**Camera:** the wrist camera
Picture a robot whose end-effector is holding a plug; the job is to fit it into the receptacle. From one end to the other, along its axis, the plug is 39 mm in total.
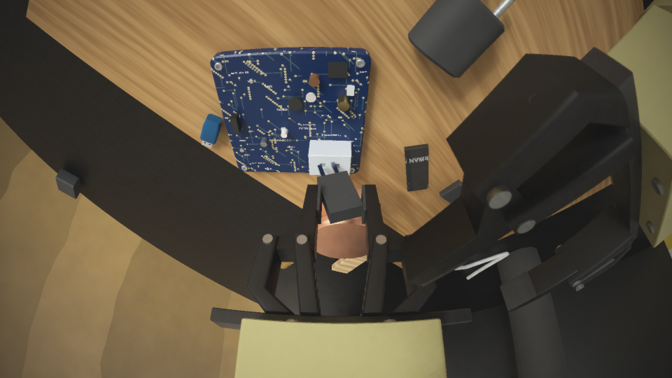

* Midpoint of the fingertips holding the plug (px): (341, 192)

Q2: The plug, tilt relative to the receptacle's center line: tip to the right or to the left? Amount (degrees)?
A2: Left, 16.8°

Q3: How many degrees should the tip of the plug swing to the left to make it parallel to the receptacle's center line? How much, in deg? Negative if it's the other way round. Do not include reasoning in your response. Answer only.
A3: -16.8
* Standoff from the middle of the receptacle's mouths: 0.0032 m

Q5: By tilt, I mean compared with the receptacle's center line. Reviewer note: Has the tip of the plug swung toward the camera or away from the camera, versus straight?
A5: The tip has swung 5.8° away from the camera.

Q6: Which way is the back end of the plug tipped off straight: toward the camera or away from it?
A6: The back end is tipped toward the camera.
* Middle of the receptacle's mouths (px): (329, 166)

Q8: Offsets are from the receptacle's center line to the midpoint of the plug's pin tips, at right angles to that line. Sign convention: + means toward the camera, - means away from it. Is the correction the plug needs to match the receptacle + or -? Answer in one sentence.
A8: The correction is -.

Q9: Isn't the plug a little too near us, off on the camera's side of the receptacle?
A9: Yes
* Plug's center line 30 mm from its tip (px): (341, 201)
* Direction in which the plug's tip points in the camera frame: [-0.28, -0.68, 0.68]
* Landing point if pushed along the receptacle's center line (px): (326, 161)

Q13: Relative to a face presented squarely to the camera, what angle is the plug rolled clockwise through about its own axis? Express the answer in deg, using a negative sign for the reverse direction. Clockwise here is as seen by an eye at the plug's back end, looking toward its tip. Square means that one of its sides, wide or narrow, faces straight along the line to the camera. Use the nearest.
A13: 14.2

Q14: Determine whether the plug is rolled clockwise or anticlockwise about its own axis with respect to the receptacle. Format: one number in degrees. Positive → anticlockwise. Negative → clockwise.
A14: 2.2
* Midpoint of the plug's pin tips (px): (326, 165)
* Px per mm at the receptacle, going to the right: 1.7

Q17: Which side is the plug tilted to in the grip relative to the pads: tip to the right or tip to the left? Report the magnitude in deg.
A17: Left, 17.2°
